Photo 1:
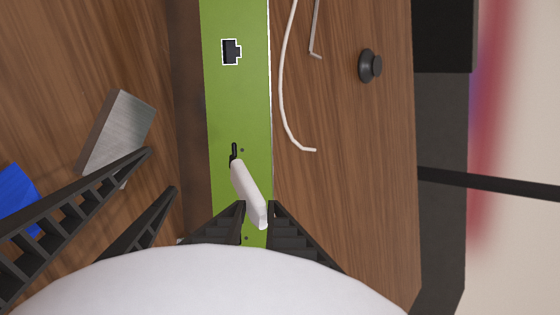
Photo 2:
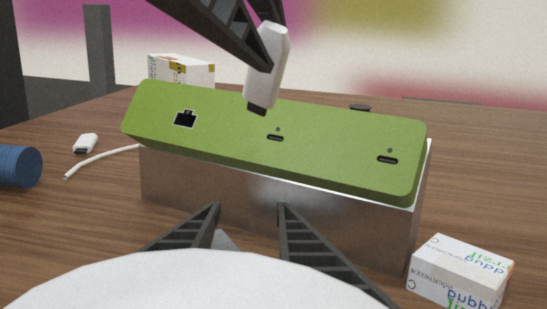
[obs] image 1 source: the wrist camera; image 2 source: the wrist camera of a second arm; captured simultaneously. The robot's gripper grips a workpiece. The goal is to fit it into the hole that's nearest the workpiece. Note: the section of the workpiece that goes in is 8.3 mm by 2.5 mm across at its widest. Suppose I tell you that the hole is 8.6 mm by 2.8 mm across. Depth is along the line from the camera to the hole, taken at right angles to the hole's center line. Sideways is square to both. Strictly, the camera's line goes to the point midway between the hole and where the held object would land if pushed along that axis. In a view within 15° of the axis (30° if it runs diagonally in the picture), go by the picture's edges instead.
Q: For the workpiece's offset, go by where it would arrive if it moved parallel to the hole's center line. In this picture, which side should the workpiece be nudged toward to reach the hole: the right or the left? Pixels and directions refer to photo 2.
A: It should be nudged toward the left.

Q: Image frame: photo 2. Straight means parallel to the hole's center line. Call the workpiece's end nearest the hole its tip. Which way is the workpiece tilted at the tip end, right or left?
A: Left

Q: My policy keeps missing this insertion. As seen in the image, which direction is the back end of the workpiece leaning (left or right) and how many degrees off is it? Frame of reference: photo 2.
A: Right, 32 degrees

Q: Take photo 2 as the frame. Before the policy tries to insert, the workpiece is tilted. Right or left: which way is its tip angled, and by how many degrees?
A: Left, 32 degrees
